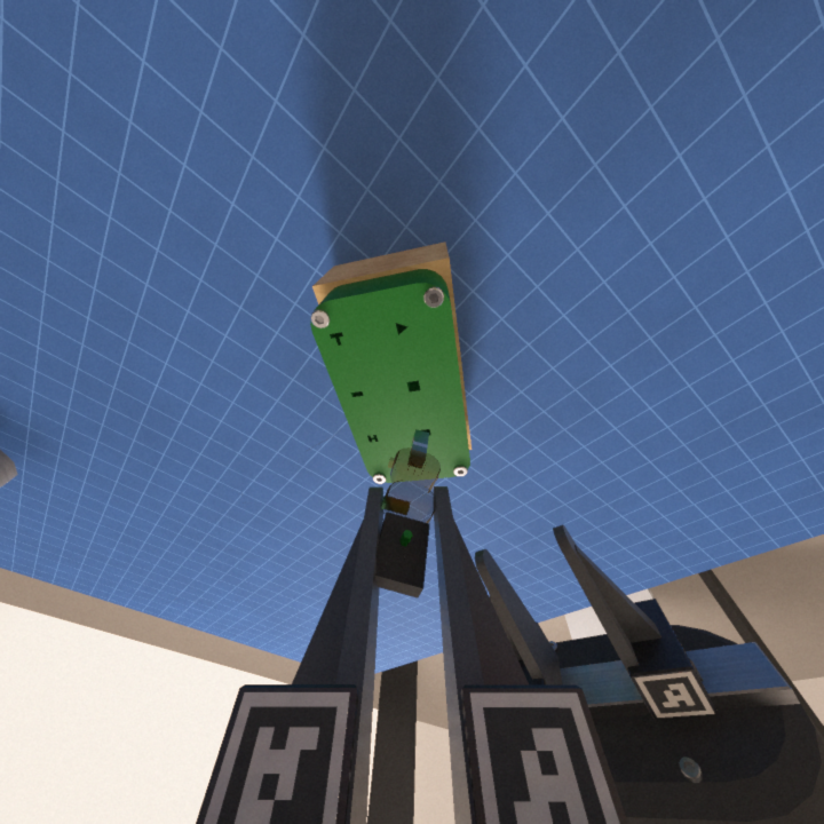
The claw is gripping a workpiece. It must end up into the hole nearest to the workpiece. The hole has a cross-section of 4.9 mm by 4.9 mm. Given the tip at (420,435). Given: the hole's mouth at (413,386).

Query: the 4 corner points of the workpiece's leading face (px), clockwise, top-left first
(415,428), (429,432), (425,442), (412,438)

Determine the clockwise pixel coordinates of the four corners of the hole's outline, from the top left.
(406,382), (418,380), (420,390), (409,392)

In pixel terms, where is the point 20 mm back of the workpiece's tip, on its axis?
(413,480)

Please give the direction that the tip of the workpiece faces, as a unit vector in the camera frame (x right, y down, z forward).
[0.15, -0.57, 0.81]

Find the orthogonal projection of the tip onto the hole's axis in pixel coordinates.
(410,432)

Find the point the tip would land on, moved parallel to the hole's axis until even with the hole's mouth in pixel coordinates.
(422,389)

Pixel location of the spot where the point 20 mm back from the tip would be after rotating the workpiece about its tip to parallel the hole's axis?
(419,481)

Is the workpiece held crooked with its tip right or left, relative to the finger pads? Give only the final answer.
Right

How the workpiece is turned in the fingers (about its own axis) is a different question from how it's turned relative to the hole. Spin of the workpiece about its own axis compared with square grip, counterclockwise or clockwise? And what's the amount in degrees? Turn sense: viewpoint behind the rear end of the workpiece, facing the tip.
Hard to tell from this view: probably between 35 degrees clockwise and 7 degrees clockwise. A closer look or another angle would help.

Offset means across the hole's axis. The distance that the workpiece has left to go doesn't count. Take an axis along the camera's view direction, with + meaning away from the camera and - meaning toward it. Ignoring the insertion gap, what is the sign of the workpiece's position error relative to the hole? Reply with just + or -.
+

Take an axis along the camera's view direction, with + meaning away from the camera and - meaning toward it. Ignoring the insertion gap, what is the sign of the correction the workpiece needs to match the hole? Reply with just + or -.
-

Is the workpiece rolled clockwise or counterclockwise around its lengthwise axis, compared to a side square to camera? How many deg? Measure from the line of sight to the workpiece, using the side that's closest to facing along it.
Unclear from this view: somewhere between 21 degrees clockwise and 7 degrees counterclockwise. I'd look again from closer, or from another side.

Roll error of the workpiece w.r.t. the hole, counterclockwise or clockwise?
Clockwise

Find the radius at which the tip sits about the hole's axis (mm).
3.9
